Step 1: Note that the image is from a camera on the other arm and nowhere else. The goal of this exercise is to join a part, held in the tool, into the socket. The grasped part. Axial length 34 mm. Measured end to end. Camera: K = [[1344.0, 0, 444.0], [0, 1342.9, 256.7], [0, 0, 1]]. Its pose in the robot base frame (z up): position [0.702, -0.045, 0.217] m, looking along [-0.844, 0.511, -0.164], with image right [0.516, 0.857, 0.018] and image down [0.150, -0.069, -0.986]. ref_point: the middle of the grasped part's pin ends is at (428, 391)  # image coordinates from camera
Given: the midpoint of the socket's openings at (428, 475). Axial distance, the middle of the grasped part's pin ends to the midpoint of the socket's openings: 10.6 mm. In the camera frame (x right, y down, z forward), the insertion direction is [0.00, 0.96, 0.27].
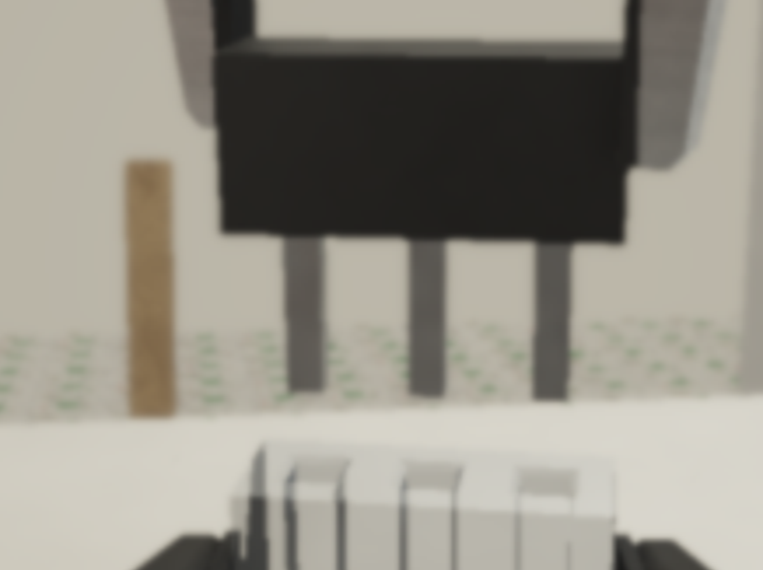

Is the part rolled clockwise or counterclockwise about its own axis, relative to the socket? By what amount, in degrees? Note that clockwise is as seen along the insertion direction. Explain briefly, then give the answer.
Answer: Across its leading end, its midline runs from (290, 386) to (569, 396)
Matched to the socket, that would run from (291, 384) to (569, 397)
So it's rolled about 1° counterclockwise
Answer: Counterclockwise, 1 degree
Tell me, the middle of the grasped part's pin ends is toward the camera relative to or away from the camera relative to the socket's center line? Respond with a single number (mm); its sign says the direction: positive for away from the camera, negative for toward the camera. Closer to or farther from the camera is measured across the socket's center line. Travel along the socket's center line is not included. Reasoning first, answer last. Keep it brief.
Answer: Leading end at (428, 391), socket at (428, 475)
Gap along the axis ≈ 10.6 mm
Pushed straight in, it lands at (428, 489)
Its miss has a component of 14.0 px toward the camera
Scale that way ≈ 4.26 px/mm
Offset = 14.0 / 4.26 = 3.3 mm
Answer: -3.3
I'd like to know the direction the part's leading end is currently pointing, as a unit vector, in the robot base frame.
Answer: [-0.09, 0.07, -0.99]
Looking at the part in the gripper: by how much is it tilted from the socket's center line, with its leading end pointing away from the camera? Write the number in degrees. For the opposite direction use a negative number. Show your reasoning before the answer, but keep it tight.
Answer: If it were straight, the part would be seen about 68° from end-on
It's seen about 68° from end-on
Its tail end leans 68 - 68 = 0°
Answer: 0
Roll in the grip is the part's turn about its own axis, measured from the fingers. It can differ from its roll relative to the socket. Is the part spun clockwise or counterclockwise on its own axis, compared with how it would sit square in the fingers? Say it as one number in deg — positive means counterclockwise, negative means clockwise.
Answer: 20
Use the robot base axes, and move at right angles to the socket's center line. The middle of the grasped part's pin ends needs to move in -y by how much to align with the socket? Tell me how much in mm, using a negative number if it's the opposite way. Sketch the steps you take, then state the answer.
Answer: Move right ≈ 0.0 mm, along [0.50, 0.86, 0.02]
Move away from the camera ≈ 3.3 mm, along [-0.86, 0.50, 0.11]
y: 0.0 × 0.86 + 3.3 × 0.5 = 1.6 mm
Answer: -1.6
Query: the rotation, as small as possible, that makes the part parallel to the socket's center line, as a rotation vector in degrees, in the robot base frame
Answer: [0, 0, 0]
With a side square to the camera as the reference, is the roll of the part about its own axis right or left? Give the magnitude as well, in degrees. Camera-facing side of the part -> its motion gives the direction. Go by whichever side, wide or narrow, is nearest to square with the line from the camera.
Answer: Left, 6 degrees
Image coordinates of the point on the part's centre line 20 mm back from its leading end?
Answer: (427, 193)
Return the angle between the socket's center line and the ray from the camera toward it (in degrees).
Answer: 65 degrees
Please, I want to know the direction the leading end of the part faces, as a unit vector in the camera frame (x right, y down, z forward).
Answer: [0.00, 0.96, 0.27]
